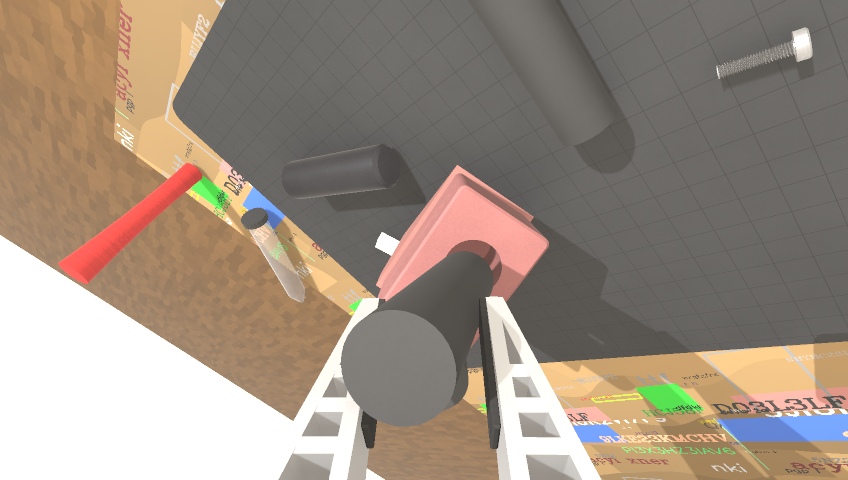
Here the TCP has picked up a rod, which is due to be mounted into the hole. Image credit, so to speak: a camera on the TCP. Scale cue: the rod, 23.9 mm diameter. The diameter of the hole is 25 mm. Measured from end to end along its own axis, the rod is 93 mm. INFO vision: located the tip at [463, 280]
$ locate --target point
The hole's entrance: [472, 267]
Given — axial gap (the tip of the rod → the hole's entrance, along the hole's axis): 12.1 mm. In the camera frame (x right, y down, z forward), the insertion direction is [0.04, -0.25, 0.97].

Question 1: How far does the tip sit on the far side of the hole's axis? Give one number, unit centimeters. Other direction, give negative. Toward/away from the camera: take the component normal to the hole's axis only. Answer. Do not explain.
+0.1

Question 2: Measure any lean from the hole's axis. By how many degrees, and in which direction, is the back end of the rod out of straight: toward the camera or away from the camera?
10.4°, toward the camera

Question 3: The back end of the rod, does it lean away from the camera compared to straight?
No

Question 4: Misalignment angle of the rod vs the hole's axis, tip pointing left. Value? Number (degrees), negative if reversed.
-9.4

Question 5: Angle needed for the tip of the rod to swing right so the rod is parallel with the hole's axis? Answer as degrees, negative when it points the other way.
-9.4

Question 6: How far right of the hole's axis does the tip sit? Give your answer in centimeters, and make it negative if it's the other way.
-0.5

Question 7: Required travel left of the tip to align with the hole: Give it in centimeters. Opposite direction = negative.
-0.5

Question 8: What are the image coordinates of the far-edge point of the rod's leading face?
[468, 308]

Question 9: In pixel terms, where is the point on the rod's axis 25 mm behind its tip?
[453, 293]

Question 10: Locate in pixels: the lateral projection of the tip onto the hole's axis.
[474, 276]

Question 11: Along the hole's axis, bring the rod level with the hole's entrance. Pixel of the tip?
[462, 270]
